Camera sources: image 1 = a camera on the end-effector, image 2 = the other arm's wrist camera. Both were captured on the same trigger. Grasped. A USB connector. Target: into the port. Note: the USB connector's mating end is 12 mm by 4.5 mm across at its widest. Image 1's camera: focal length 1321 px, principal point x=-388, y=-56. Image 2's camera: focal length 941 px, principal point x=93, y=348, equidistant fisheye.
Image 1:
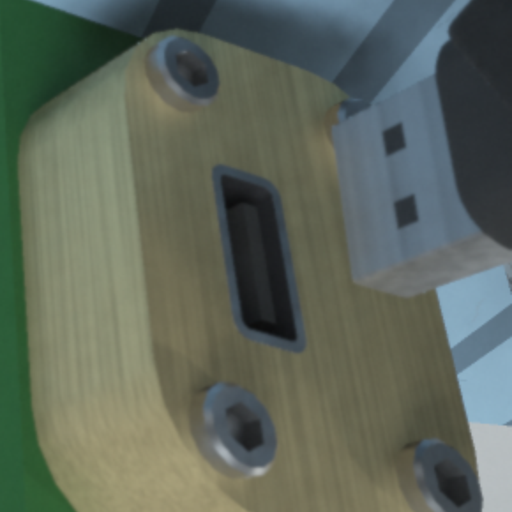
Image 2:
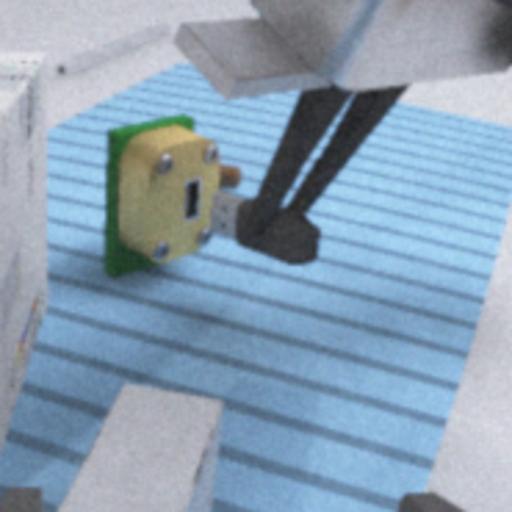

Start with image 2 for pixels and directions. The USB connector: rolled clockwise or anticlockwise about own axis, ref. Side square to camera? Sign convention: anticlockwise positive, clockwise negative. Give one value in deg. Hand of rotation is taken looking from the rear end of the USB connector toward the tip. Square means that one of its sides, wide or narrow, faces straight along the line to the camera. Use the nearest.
+25
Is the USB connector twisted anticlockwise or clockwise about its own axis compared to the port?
Clockwise
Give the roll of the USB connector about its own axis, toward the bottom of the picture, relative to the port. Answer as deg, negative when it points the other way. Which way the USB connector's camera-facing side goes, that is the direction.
-2
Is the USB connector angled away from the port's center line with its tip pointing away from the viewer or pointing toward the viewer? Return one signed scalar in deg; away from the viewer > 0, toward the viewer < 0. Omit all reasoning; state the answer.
-4
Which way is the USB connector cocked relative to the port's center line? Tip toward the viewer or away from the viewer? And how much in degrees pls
4° toward
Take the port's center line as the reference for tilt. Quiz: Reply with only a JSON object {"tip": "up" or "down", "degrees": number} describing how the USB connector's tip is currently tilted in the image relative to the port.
{"tip": "down", "degrees": 5}
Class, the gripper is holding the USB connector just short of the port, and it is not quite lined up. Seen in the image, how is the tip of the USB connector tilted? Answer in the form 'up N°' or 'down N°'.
down 5°
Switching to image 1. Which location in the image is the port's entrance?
x=257, y=255
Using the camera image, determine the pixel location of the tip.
x=366, y=210
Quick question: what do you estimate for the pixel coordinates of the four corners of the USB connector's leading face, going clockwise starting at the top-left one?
x=328, y=126, x=381, y=142, x=407, y=299, x=350, y=284
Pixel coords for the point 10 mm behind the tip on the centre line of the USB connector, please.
x=480, y=161
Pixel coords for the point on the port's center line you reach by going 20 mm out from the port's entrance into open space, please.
x=485, y=160
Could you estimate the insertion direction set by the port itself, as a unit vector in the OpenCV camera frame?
[-0.36, 0.50, 0.79]
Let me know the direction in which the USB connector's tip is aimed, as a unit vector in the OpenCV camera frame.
[-0.26, 0.49, 0.83]
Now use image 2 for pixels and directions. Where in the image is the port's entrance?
x=192, y=199
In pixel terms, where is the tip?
x=215, y=210
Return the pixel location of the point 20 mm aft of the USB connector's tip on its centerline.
x=265, y=228
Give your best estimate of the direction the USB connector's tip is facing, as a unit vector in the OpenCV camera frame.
[-0.67, -0.36, 0.65]
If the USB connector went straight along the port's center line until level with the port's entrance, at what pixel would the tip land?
x=192, y=199
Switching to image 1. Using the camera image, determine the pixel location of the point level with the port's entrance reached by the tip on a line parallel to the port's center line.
x=257, y=256
